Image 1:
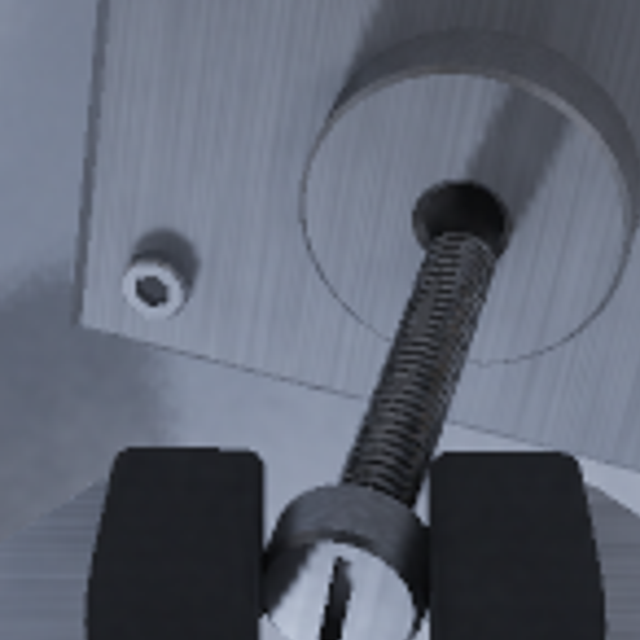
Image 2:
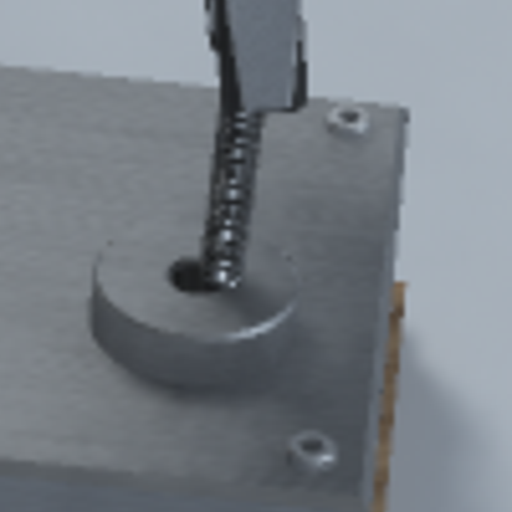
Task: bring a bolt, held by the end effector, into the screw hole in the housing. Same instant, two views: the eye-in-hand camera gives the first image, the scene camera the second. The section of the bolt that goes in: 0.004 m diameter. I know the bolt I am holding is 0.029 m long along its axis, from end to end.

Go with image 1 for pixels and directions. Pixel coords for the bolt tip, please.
(460, 261)
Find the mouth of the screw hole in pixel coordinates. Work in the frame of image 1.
(461, 224)
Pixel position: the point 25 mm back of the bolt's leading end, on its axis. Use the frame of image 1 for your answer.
(357, 546)
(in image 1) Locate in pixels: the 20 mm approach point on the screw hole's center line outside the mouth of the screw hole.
(385, 428)
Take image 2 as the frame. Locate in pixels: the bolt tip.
(221, 274)
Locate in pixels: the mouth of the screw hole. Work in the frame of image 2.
(197, 276)
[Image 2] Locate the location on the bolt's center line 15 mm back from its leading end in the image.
(239, 128)
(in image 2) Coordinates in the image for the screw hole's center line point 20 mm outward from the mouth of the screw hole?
(212, 80)
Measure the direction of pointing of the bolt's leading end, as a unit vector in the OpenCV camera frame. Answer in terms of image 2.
[-0.11, 0.92, 0.39]
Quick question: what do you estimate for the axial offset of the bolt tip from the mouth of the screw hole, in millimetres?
0.2 mm
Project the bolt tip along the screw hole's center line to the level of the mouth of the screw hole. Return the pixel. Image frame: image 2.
(221, 276)
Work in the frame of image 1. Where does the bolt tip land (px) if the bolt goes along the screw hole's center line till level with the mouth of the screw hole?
(461, 259)
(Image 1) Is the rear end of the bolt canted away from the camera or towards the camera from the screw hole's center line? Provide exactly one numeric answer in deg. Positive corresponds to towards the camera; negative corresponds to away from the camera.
-2.1
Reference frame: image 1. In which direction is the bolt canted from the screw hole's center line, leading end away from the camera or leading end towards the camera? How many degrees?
towards, 2.1°
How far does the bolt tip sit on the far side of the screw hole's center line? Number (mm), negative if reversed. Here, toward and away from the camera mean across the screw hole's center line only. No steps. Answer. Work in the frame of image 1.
2.0
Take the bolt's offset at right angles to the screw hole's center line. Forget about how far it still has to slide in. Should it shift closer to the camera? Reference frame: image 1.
Yes
